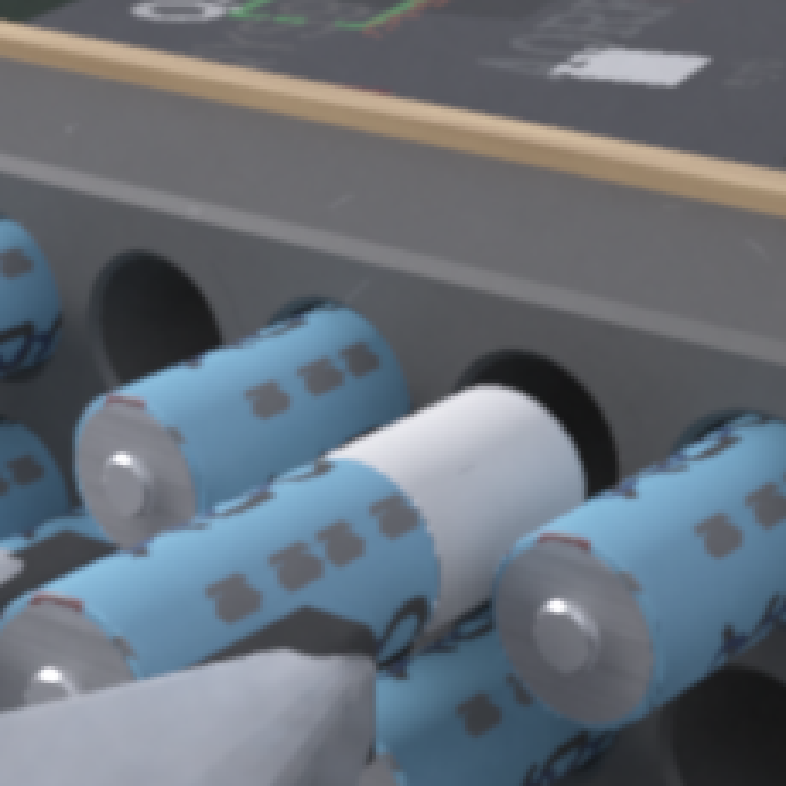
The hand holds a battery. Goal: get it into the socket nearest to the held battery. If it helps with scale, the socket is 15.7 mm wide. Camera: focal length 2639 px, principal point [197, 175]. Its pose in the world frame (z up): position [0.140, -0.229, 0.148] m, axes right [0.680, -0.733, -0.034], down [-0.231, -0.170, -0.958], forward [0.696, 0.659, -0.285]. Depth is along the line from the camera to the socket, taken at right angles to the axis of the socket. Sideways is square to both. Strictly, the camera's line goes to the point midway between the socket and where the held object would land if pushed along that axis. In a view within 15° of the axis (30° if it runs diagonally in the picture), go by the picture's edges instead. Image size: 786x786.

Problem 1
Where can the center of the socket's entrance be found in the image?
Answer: [531, 452]
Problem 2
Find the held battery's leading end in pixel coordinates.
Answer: [506, 477]
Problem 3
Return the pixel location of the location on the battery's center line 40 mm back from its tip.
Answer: [170, 651]
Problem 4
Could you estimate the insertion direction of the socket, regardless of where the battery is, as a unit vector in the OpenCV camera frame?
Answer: [0.68, -0.23, 0.70]
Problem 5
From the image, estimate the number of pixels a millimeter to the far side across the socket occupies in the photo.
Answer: 9.4
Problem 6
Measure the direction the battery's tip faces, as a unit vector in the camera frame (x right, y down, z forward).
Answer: [0.63, -0.19, 0.75]
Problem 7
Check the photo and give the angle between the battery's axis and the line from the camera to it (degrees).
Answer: 38°
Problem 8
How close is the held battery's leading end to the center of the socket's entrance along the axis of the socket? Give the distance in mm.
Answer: 9.0 mm
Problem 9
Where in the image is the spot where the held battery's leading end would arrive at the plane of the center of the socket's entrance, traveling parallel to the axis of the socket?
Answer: [575, 441]
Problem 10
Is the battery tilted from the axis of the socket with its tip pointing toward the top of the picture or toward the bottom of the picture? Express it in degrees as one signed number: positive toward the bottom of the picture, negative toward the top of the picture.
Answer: 0
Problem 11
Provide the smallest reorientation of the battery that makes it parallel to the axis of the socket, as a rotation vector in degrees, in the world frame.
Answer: [0, -3, -4]
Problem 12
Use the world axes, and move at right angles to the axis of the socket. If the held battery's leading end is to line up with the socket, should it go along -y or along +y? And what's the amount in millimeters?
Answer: +y, 4.1 mm
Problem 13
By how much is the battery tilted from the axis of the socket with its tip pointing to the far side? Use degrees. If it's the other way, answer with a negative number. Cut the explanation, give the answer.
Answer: 5
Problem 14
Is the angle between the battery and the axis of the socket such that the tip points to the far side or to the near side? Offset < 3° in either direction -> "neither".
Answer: Far side
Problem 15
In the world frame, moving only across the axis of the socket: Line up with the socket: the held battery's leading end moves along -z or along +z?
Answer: -z
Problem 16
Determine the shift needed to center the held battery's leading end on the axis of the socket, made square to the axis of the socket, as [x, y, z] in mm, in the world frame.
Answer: [0.0, 4.1, -2.0]
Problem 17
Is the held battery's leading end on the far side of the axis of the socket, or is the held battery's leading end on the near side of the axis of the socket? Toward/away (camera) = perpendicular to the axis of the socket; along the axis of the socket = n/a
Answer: Near side
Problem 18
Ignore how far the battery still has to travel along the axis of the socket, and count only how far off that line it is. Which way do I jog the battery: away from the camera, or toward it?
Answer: away
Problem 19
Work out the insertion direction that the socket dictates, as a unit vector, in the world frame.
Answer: [1.00, 0.00, 0.00]
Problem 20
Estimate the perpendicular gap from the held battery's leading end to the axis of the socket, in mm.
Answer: 4.6 mm
